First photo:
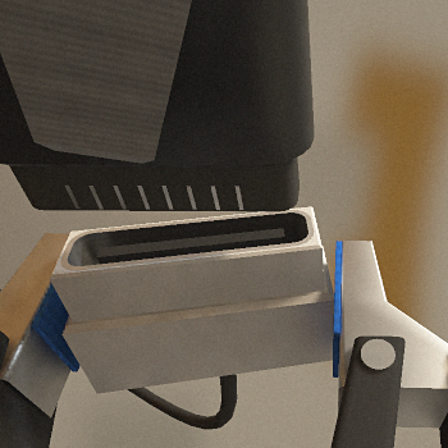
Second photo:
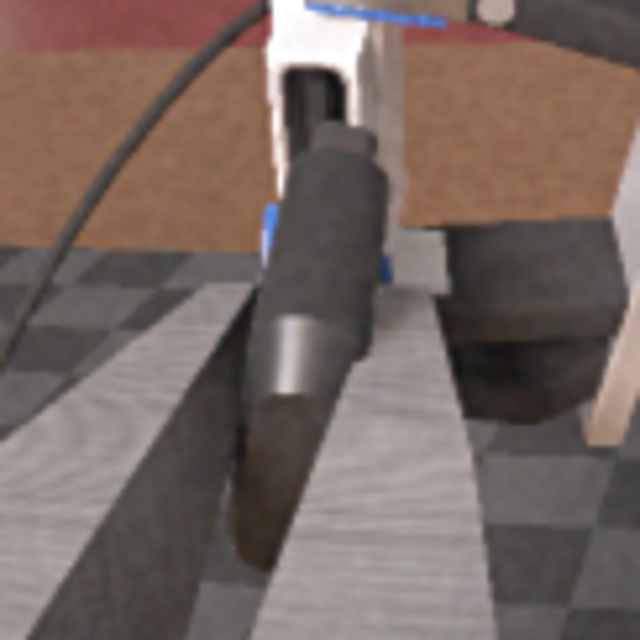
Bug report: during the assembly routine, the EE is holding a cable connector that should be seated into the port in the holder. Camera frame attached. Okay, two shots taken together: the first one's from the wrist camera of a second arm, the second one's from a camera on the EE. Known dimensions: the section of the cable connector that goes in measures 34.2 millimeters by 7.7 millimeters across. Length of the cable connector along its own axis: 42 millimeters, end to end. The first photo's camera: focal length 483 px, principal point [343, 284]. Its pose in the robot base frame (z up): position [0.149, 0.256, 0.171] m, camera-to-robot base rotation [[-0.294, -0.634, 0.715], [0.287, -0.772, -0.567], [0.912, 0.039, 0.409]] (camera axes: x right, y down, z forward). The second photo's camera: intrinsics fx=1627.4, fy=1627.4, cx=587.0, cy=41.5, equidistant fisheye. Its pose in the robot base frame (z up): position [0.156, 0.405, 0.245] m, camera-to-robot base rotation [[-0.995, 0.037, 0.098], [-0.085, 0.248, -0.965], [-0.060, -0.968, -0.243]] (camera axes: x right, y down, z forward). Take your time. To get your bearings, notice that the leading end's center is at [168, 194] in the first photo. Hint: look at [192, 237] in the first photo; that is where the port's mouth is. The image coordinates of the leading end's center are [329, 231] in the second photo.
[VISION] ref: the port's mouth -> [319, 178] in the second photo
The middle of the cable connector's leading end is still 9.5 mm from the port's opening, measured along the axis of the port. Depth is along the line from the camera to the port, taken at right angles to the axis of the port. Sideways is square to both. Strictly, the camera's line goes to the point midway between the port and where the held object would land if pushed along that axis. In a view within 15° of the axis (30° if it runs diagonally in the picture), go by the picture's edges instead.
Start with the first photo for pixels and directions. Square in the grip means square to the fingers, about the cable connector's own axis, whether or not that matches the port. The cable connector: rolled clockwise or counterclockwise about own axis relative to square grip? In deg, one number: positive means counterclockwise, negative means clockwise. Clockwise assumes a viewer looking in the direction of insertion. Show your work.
Across its leading end, its midline runs from [39, 193] to [299, 194]
Square in the fingers, that would run from [30, 210] to [298, 179]
So it's rolled about 12° clockwise
Final answer: -12
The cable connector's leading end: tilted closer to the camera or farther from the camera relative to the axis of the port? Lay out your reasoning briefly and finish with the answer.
If it were straight, the cable connector would be seen about 61° from end-on
It's seen about 57° from end-on
Its back end leans 61 - 57 = 4° closer to the camera, so its leading end points farther from the camera
Final answer: farther
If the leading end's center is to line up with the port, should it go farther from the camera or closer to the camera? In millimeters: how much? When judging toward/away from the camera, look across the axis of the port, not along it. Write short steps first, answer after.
The first photo: leading end at [168, 194], port at [192, 237]
The second photo: leading end at [329, 231], port at [319, 178]
Let g be the gap along the axis, d the offset away from the first photo's camera, and s the offset to the right in the first photo
s ≈ -1.4 mm
In the first photo it looks 6.2 mm out along the axis: 0.83 g + 0.56 d + 0.01 s = 6.2
In the second photo it looks 3.3 mm across the axis (right is positive): -0.87 d - 0.49 s = 3.3
Solving: g = 9.5 mm, d = -3.0 mm
Final answer: farther, 3.0 mm
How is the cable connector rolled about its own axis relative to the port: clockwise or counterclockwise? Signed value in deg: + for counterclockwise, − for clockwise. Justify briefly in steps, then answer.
Across its leading end, its midline runs from [39, 193] to [299, 194]
Matched to the port, that would run from [30, 208] to [298, 181]
So it's rolled about 11° clockwise
Final answer: -11
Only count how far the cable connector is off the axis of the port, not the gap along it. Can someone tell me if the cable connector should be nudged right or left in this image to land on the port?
It should be nudged right.
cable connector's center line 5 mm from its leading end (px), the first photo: [158, 160]
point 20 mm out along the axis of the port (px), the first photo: [156, 104]
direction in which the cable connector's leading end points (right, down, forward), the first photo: [0.00, 0.69, 0.72]
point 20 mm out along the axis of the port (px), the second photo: [286, 280]
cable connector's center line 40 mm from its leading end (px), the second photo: [289, 473]
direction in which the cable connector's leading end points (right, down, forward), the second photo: [-0.01, -0.54, 0.84]
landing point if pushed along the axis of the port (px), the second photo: [343, 185]
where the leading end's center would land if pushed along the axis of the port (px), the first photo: [185, 251]
